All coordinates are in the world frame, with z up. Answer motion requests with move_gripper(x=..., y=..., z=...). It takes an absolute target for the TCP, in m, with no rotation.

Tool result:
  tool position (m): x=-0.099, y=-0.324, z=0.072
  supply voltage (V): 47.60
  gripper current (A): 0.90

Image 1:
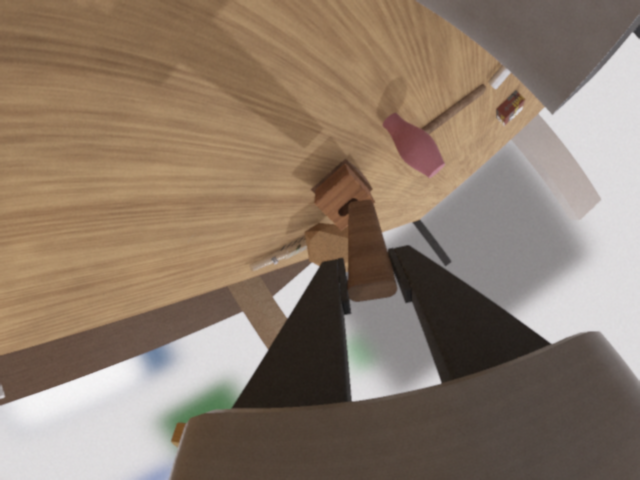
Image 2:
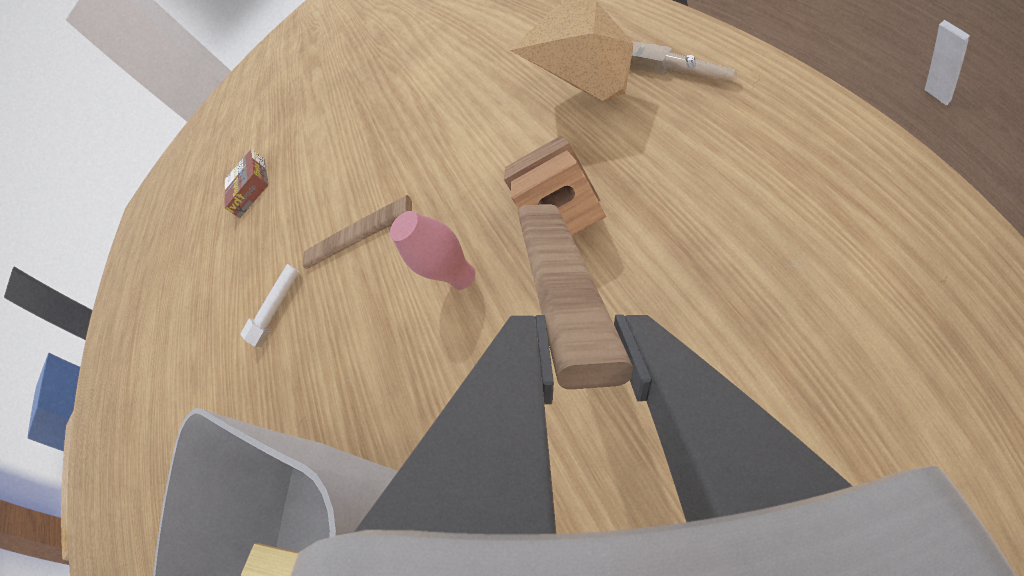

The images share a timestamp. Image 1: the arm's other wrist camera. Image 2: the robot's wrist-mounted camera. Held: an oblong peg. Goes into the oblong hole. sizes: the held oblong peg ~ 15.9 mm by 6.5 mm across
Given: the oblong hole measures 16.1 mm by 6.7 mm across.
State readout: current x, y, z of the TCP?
x=-0.099, y=-0.324, z=0.072
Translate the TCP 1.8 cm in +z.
move_gripper(x=-0.099, y=-0.324, z=0.090)
